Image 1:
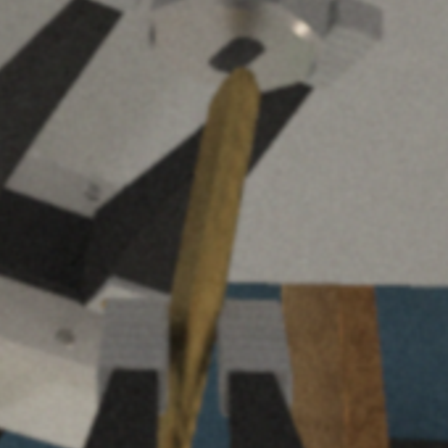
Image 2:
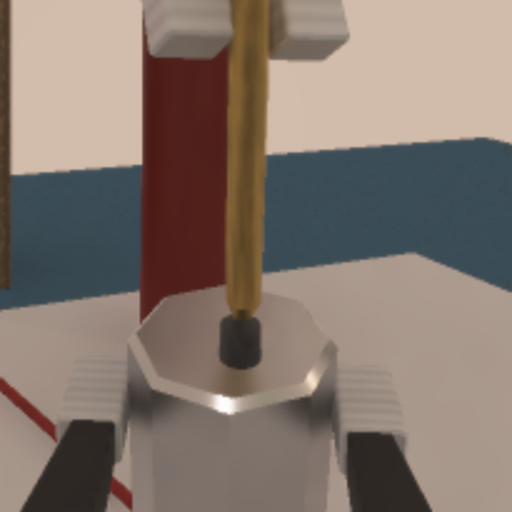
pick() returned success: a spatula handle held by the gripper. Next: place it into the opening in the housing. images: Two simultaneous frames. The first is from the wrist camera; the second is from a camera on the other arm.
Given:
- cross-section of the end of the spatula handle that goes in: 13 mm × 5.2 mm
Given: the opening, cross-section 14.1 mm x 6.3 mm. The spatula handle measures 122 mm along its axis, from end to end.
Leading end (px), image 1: [238, 76]
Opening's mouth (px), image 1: [236, 55]
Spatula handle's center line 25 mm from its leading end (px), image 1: [212, 213]
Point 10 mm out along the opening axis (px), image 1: [227, 105]
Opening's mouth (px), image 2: [240, 340]
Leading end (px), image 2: [242, 305]
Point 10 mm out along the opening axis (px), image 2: [241, 284]
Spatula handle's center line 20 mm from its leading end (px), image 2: [245, 190]
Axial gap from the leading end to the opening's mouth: 5.0 mm
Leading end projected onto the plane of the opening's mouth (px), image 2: [241, 332]
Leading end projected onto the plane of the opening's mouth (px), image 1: [242, 51]

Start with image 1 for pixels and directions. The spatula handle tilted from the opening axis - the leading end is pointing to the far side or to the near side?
Near side

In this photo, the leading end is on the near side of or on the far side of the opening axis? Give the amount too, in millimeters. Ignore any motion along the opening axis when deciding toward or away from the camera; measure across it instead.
1.7 mm to the near side

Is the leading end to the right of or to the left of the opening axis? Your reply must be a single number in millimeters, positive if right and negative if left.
+1.0

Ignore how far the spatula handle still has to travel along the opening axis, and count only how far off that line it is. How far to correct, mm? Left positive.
1.0 mm

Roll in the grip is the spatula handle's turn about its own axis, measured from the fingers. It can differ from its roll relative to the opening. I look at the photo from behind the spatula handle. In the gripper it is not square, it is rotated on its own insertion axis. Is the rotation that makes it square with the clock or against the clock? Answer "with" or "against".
against

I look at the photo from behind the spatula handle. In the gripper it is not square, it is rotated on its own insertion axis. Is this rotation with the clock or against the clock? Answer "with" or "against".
with

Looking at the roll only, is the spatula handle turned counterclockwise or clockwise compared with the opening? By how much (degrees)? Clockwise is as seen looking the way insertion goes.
1° counterclockwise

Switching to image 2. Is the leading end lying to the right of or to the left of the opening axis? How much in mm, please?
0.2 mm right

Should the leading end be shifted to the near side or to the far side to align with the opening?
Near side

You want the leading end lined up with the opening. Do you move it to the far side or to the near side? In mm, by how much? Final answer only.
1.9 mm to the near side
